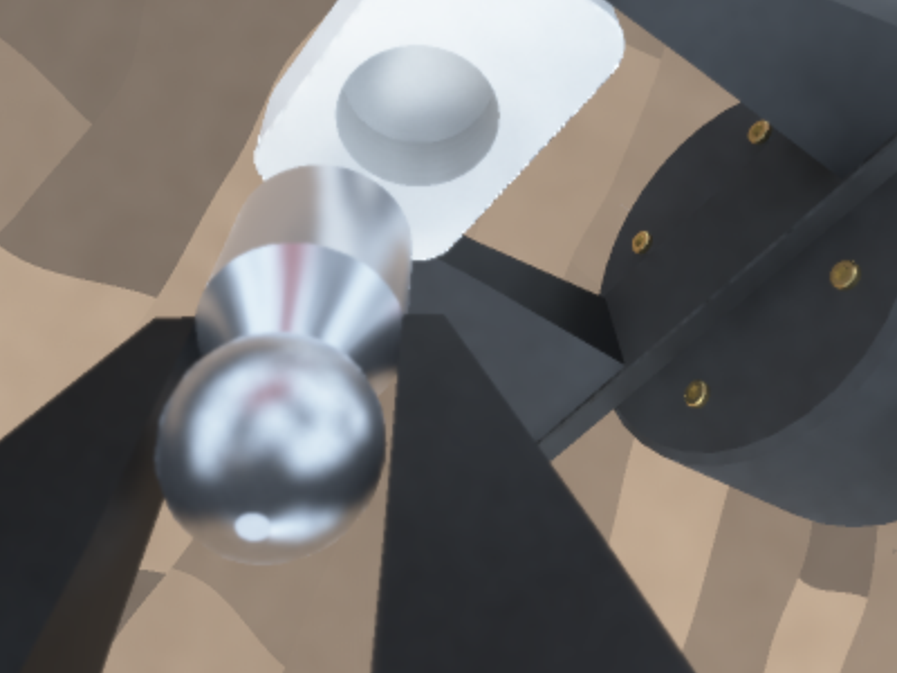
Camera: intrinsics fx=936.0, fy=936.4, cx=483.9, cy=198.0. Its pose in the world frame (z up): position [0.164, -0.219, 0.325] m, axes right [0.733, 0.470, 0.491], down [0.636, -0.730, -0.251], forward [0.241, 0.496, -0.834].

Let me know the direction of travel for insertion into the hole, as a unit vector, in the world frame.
[-0.21, 0.81, -0.55]

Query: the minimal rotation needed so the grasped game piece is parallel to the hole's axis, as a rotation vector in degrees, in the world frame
[7, 6, 5]

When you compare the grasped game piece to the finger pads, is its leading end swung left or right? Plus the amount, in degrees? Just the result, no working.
0°

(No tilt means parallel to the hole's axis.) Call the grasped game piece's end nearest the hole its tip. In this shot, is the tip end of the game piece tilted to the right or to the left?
It's tilted to the right.

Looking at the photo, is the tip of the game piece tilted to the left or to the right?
To the right.

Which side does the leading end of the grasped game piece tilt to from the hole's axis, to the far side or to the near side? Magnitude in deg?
Far side, 10°

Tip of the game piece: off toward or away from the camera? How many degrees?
Away, 10°

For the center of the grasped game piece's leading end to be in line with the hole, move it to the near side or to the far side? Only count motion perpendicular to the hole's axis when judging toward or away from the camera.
Near side

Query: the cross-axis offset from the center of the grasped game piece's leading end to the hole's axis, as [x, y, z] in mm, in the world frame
[4.4, 8.7, 11.0]

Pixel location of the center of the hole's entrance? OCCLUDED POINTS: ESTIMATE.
(418, 119)

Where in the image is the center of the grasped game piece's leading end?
(324, 244)

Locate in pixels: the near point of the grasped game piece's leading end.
(329, 167)

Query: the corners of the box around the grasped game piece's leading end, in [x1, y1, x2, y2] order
[238, 166, 408, 316]

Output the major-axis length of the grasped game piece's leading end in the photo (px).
171 px

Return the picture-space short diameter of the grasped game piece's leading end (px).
148 px

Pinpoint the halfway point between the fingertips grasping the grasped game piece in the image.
(304, 343)

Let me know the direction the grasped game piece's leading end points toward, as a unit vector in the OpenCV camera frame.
[-0.04, -0.42, 0.91]

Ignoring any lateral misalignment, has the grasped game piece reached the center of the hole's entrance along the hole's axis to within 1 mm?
No

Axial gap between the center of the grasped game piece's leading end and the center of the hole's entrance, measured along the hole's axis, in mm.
20 mm

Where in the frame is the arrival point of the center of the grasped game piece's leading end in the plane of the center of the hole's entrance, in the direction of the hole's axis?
(336, 163)

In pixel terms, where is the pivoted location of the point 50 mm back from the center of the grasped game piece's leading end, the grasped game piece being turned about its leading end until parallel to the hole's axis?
(273, 583)
